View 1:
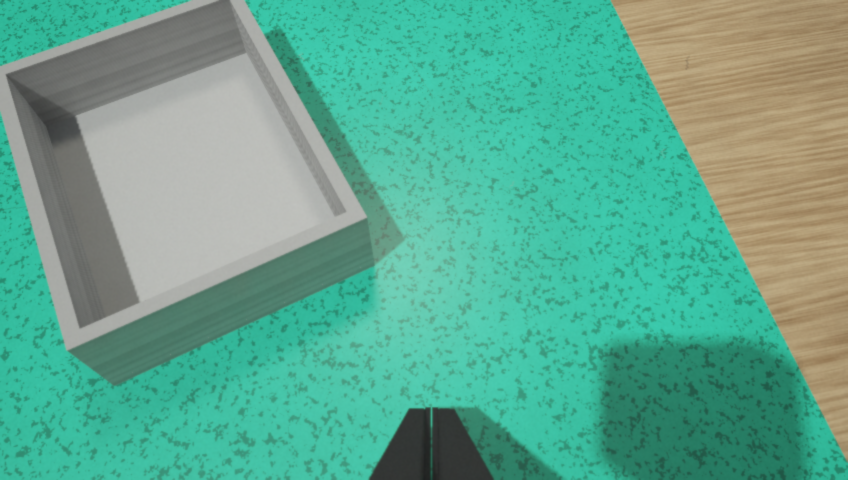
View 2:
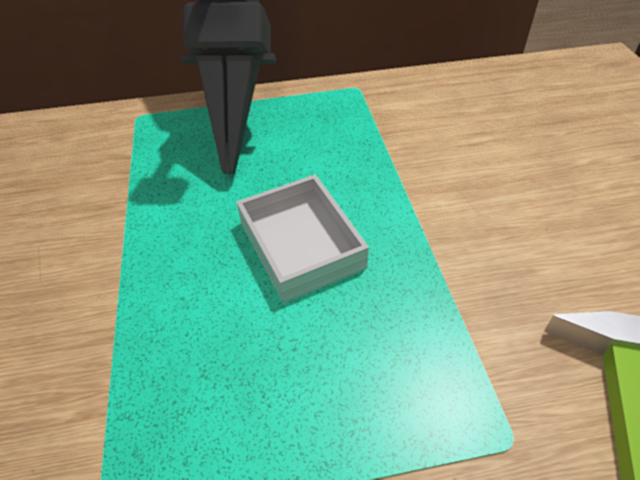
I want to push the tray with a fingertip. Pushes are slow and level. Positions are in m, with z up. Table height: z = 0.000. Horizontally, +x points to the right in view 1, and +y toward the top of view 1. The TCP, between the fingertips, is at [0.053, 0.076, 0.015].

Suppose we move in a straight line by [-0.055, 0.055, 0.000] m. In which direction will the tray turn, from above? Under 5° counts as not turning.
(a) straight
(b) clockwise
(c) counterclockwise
a

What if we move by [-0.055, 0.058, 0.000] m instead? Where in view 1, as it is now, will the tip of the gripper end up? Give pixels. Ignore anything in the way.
[234, 221]
